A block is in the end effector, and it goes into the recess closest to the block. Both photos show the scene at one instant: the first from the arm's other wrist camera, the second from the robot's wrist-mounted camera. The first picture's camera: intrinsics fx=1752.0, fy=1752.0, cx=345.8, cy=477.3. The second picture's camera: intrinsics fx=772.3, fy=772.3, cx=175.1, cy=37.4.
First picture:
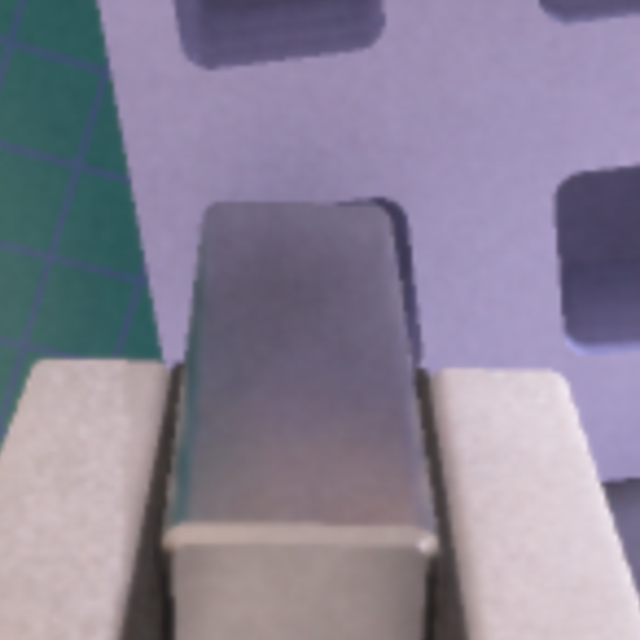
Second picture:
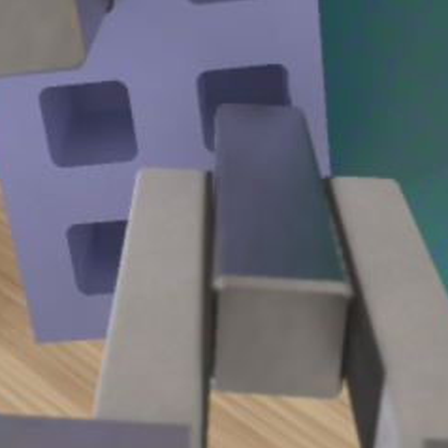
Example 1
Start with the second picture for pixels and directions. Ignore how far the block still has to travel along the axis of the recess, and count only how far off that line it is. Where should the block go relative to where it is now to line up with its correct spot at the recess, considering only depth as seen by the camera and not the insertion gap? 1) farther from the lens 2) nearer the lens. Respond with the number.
2
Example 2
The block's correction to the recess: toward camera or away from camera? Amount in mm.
Toward camera, 4 mm.
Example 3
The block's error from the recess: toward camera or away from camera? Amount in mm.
Away from camera, 4 mm.
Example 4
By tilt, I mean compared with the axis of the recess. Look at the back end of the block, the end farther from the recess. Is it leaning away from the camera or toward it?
Toward it
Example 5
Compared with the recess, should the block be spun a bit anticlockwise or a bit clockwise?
anticlockwise
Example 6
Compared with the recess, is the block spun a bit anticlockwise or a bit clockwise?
clockwise
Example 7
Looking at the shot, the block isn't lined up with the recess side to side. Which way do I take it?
Left
